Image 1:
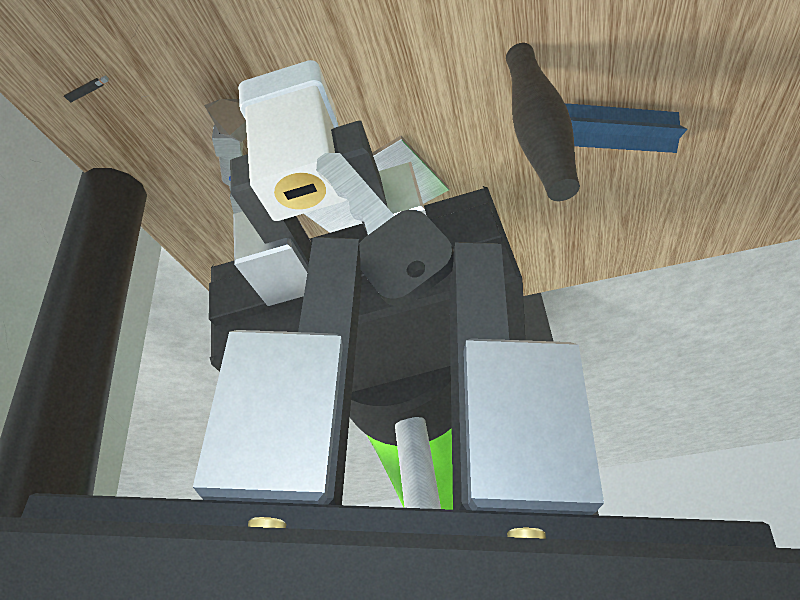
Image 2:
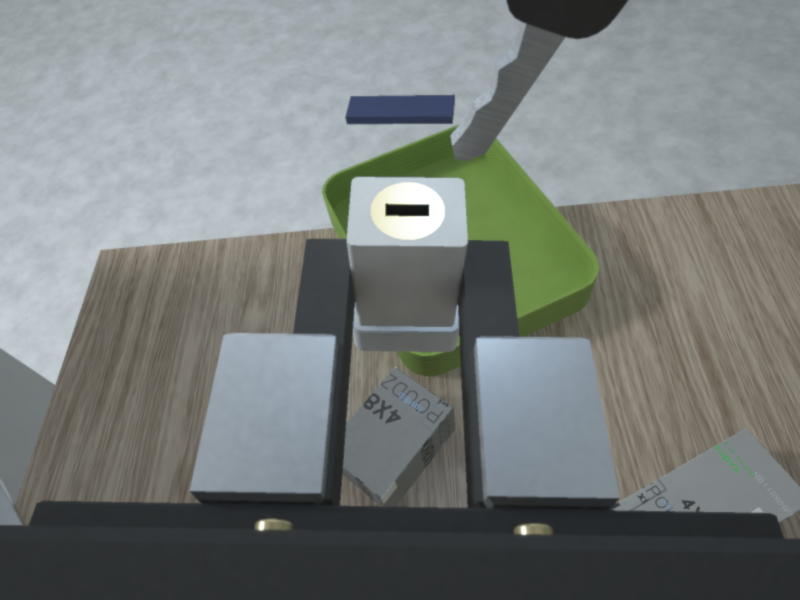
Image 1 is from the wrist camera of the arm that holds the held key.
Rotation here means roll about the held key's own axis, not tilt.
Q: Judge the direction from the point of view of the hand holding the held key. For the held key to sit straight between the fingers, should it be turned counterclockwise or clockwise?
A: Clockwise

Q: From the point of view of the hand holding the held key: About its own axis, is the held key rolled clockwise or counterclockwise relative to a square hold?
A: Counterclockwise

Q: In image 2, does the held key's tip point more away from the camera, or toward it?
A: Away

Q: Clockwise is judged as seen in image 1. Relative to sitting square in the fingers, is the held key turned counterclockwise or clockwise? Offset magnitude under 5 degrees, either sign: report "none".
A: Counterclockwise
